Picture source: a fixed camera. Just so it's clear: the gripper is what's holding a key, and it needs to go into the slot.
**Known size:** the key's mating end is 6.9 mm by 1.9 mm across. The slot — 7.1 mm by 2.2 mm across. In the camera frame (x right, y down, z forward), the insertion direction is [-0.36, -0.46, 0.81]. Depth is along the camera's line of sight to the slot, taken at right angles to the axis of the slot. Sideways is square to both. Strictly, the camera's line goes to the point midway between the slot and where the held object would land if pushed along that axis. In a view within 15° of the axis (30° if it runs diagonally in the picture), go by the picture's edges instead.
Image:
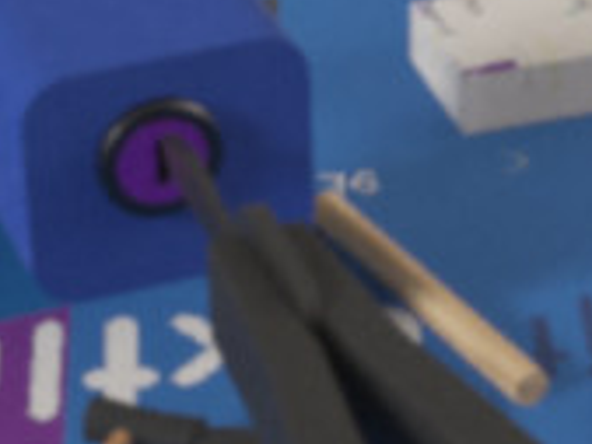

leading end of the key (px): (169, 140)
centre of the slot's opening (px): (162, 161)
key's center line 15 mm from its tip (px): (206, 200)
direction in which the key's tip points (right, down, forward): [-0.36, -0.54, 0.76]
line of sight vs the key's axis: 39°
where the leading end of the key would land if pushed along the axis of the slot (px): (164, 131)

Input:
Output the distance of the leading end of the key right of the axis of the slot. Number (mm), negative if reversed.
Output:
2.5

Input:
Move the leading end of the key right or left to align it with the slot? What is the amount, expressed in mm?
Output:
2.5 mm left

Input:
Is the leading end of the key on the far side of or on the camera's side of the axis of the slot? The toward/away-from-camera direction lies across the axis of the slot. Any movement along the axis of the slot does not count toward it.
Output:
camera's side

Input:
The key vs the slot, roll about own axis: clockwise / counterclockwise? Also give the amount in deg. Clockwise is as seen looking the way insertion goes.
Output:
0°

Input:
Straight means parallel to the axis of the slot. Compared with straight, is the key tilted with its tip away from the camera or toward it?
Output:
It's tilted with its tip toward the camera.

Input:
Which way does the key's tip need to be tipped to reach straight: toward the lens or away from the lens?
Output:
Away from the lens, by 5°.
